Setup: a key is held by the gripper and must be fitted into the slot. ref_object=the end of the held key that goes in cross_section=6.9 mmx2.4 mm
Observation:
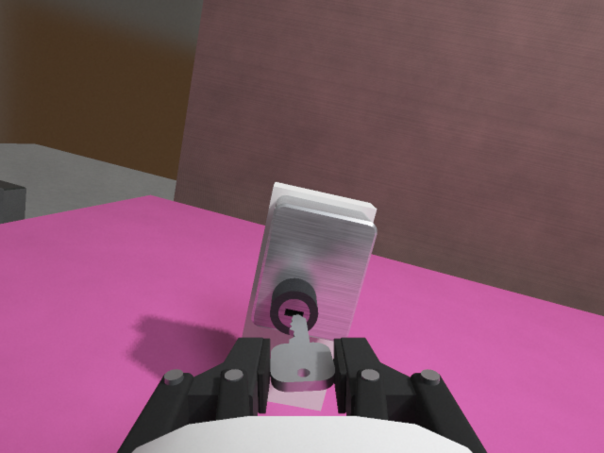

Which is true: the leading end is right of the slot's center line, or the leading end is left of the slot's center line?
Right
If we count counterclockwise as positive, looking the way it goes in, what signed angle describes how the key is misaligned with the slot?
13°
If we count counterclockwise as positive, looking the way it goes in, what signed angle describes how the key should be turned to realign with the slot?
-13°
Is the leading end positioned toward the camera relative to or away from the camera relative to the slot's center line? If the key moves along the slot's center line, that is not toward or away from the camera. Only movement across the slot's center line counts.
Toward
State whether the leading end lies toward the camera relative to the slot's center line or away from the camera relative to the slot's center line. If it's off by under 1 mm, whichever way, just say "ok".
Toward
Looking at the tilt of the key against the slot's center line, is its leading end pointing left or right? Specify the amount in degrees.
Left, 3°
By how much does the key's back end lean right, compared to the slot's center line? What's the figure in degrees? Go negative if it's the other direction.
3
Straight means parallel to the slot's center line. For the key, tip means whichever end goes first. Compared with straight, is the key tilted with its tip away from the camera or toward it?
It's tilted with its tip toward the camera.
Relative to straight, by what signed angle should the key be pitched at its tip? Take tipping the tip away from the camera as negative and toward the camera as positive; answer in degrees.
-2°
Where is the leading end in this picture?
(296, 317)
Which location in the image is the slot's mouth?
(294, 313)
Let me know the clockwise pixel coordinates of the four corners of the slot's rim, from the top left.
(285, 308), (304, 311), (302, 318), (284, 315)
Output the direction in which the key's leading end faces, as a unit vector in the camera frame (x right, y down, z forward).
[-0.07, -0.27, 0.96]
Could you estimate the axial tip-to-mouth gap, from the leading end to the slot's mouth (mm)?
9 mm
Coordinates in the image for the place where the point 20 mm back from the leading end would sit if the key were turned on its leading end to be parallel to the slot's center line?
(296, 345)
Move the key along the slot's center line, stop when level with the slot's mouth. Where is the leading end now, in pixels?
(296, 307)
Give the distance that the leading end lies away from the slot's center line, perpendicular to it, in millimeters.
3 mm
